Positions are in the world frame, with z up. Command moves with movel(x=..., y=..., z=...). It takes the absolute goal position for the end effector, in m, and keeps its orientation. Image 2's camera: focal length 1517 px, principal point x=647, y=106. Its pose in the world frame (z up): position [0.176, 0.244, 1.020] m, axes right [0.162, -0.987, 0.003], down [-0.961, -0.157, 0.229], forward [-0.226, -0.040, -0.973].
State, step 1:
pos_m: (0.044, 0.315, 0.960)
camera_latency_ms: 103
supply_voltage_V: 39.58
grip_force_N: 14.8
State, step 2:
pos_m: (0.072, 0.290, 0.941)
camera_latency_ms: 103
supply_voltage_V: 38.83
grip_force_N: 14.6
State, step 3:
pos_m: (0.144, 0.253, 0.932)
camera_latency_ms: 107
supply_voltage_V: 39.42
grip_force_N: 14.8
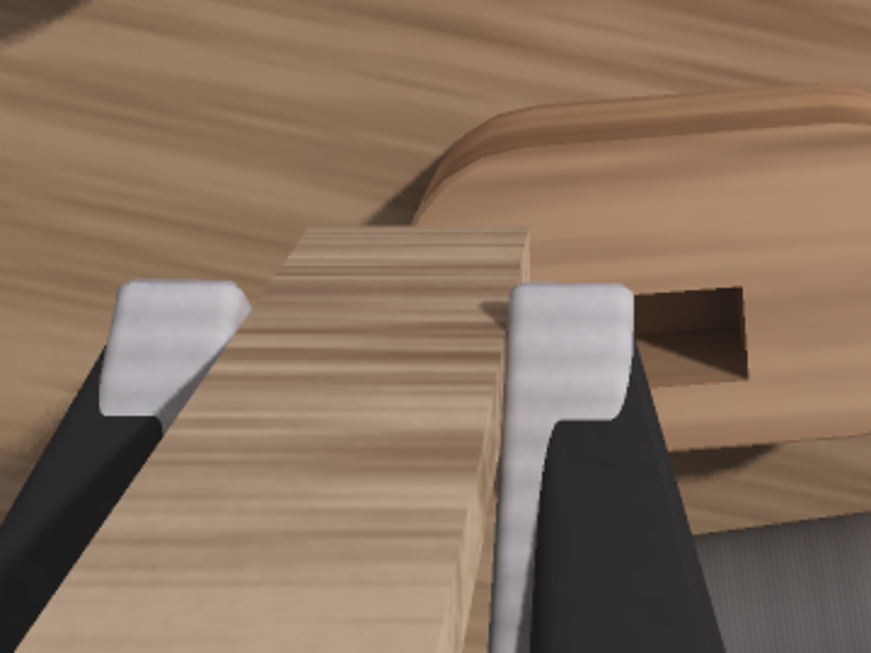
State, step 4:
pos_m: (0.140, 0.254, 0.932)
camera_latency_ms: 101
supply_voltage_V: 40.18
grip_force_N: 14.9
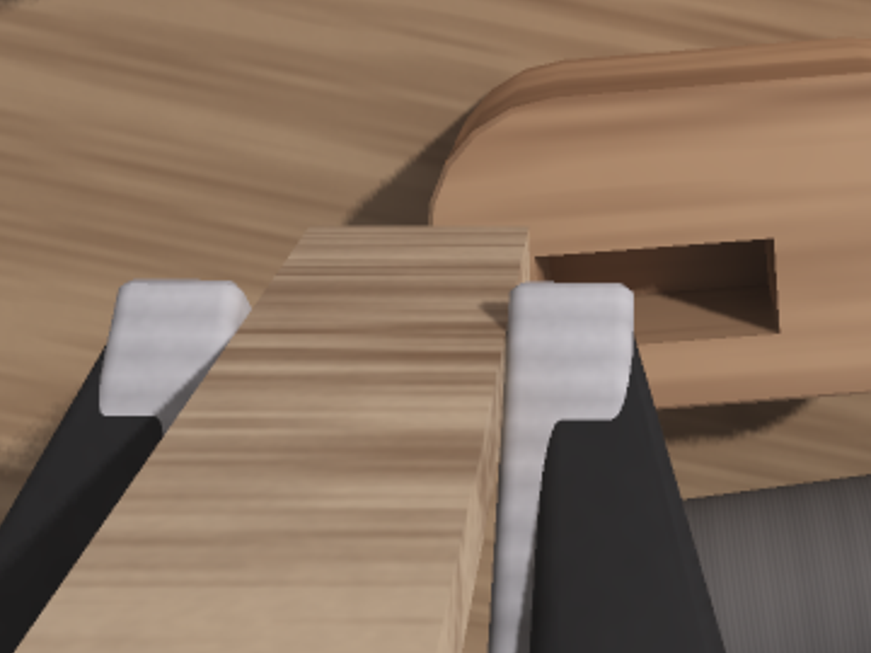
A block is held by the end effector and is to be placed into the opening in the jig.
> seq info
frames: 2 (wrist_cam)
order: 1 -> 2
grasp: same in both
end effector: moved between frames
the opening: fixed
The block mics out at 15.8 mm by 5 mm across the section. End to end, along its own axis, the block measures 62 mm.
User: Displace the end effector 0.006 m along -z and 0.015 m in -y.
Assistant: movel(x=0.140, y=0.239, z=0.926)
